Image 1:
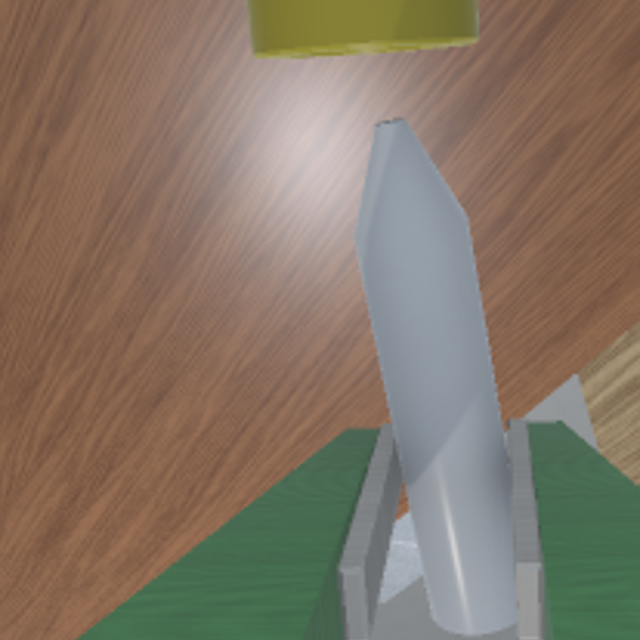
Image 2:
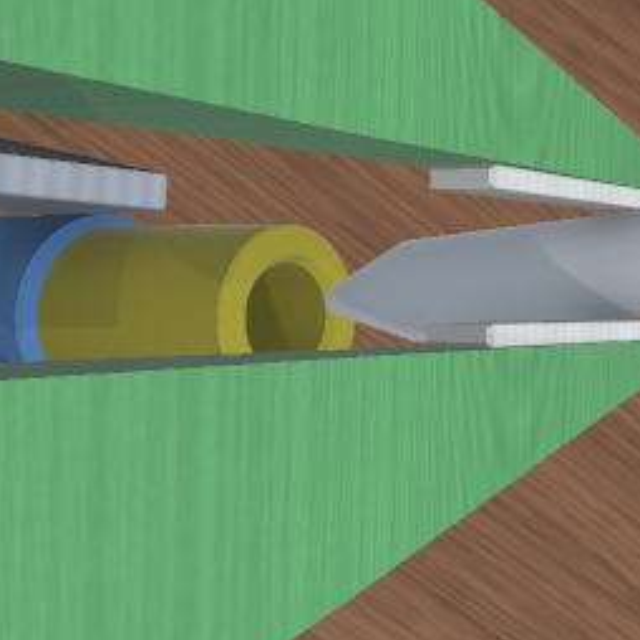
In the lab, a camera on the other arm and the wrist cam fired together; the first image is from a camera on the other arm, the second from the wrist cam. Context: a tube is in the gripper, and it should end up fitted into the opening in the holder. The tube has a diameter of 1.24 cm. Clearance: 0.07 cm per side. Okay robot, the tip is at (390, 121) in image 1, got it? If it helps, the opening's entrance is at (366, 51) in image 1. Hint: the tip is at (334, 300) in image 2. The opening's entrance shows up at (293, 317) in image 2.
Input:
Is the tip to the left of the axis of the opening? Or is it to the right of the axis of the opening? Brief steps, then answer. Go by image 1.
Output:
Tip at (390, 121), opening at (366, 51)
Gap along the axis ≈ 7.2 mm
Pushed straight in, it lands at (385, 49)
Its miss has a component of 19.2 px right
Scale that way ≈ 9.73 px/mm
Offset = 19.2 / 9.73 = 2.0 mm
Answer: Right

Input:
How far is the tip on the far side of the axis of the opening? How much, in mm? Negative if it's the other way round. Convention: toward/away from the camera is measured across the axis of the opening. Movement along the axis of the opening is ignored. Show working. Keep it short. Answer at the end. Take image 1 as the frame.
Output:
Image 1: tip at (390, 121), opening at (366, 51)
Image 2: tip at (334, 300), opening at (293, 317)
Let g be the gap along the axis, d the offset away from image 1's camera, and s the offset to the right in image 1
s ≈ 2.0 mm
In image 1 it looks 7.2 mm out along the axis: 1.0 g + 0.03 d = 7.2
In image 2 it looks 4.6 mm out along the axis: 0.75 g + 0.66 d + 0.06 s = 4.6
Solving: g = 7.2 mm, d = -1.4 mm
Answer: -1.4

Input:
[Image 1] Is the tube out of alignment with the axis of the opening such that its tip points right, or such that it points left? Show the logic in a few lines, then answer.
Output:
Tip at (390, 121)
50 mm back along its center line: (469, 541)
If it were straight, that would be at (421, 556)
The difference has a component of 49.9 px right
At about 8.42 px/mm, that's 49.9 / 8.42 = 5.9 mm
Its tail end leans asin(5.9 / 50) = 7° that way, so its tip points left
Answer: Left

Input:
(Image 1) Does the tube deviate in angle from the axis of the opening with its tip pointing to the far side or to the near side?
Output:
Near side
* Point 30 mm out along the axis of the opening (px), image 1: (387, 331)
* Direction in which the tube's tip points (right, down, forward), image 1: [-0.19, -0.93, -0.31]
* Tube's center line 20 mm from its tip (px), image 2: (480, 283)
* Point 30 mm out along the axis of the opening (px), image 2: (501, 319)
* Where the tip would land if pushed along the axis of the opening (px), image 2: (286, 300)

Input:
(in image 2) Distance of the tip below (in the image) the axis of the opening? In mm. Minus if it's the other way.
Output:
-2.1

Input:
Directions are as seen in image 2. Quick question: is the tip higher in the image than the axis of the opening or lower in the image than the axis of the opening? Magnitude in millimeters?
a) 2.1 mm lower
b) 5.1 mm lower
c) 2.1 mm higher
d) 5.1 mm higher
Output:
c
